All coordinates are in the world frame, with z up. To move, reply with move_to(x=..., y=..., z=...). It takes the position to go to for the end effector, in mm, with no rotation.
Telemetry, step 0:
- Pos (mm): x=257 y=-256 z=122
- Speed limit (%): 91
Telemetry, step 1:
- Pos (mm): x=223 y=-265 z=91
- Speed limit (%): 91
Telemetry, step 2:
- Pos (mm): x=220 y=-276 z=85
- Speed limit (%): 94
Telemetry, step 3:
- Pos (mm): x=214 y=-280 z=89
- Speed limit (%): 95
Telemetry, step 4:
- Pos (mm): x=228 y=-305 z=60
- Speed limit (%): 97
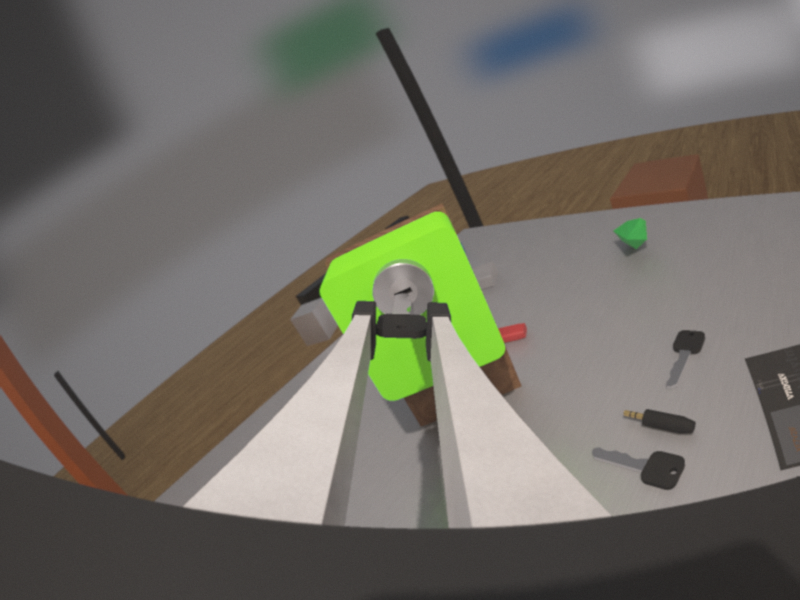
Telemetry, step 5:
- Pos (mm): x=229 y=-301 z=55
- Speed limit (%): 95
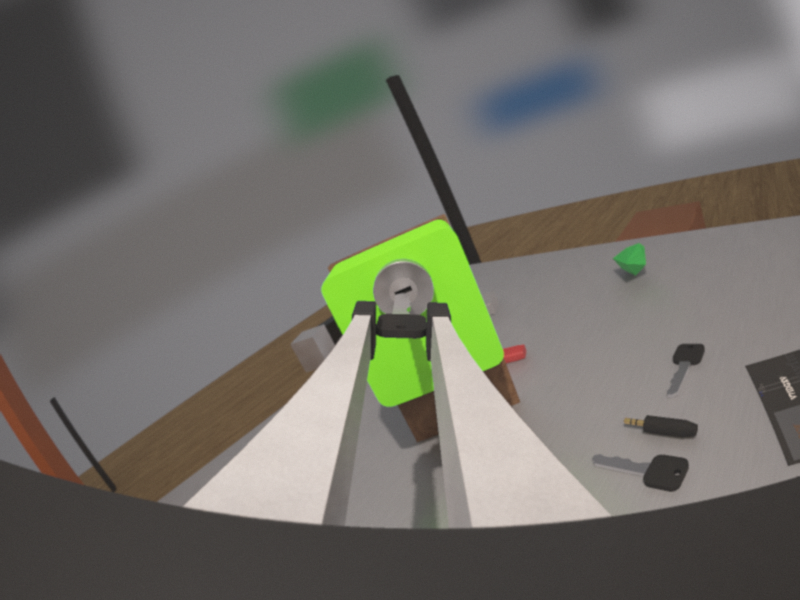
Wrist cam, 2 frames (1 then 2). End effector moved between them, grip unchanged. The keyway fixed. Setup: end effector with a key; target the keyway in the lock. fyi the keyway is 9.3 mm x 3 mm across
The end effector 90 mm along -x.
move_to(x=139, y=-301, z=55)
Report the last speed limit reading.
95%
